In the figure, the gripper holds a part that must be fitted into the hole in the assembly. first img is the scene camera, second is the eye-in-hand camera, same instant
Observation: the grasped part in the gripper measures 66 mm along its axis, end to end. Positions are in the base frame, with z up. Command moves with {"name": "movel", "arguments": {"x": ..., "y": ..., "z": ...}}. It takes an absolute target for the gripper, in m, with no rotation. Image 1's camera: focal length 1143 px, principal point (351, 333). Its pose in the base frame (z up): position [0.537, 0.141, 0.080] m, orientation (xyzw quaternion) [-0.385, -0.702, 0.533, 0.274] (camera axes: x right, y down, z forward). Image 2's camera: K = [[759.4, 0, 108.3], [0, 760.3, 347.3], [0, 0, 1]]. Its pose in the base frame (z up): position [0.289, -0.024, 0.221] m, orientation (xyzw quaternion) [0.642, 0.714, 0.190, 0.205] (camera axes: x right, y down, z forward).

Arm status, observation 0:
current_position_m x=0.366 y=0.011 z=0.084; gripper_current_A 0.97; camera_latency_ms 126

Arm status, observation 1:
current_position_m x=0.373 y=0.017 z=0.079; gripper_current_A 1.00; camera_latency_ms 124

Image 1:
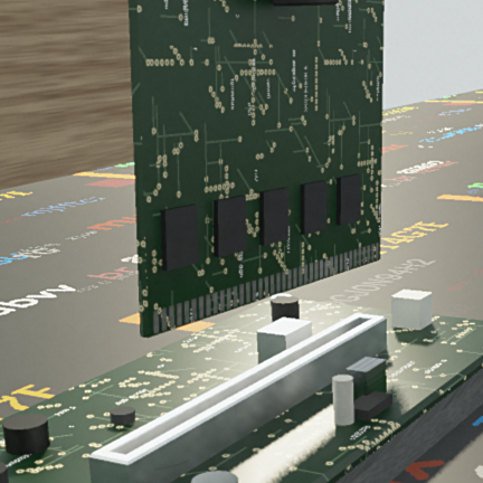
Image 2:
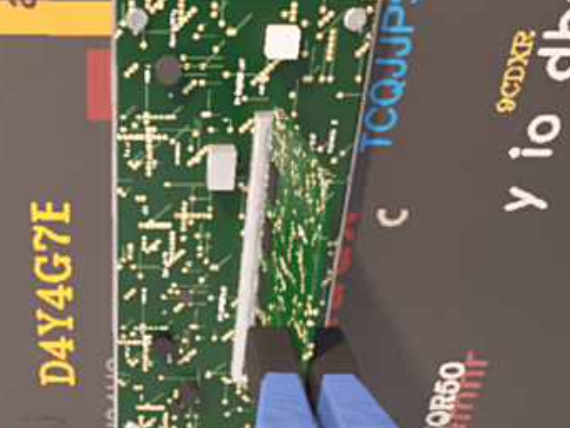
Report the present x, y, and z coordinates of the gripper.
x=0.373 y=0.017 z=0.079

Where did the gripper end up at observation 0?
x=0.366 y=0.011 z=0.084
